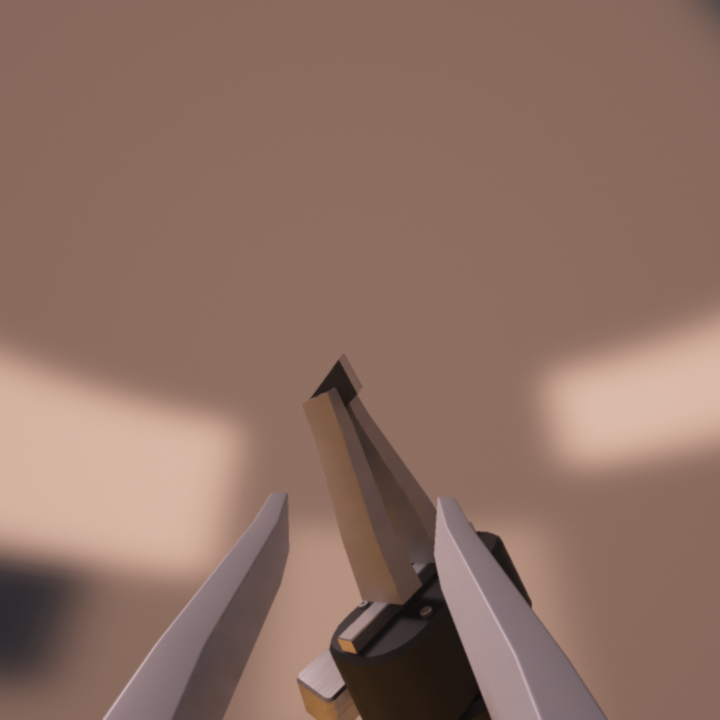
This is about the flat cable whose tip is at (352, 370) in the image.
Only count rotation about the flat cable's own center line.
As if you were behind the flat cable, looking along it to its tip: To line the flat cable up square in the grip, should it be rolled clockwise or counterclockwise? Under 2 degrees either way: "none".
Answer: Clockwise
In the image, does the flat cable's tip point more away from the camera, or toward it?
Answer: Toward
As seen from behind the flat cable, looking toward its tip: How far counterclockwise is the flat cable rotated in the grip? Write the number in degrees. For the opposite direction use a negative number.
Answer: 9.6
